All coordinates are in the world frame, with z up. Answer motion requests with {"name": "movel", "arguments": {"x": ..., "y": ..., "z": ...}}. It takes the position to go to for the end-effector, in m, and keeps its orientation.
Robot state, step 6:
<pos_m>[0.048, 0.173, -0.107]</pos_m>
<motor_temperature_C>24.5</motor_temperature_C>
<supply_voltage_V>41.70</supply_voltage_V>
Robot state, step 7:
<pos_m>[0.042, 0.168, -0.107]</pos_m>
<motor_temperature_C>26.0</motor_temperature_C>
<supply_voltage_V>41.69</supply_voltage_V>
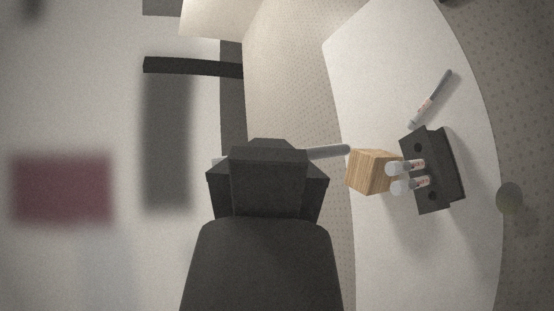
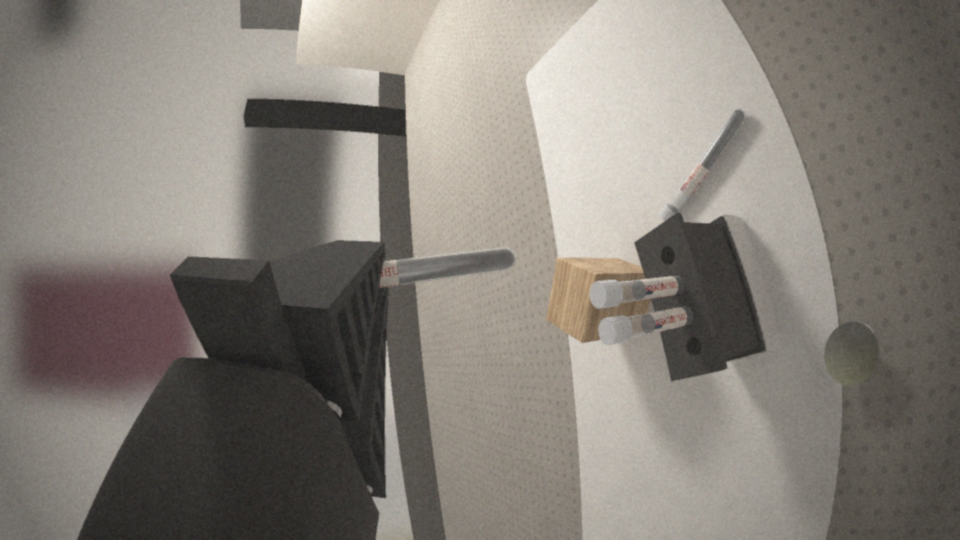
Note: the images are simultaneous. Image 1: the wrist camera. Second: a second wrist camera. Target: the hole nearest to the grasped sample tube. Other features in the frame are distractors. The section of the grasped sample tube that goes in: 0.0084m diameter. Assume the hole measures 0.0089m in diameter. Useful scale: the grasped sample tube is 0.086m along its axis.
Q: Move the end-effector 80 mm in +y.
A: {"name": "movel", "arguments": {"x": 0.042, "y": 0.248, "z": -0.107}}

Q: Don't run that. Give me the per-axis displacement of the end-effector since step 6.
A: [-0.006, -0.005, 0.000]

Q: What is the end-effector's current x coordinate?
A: 0.042

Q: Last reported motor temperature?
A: 26.0 C
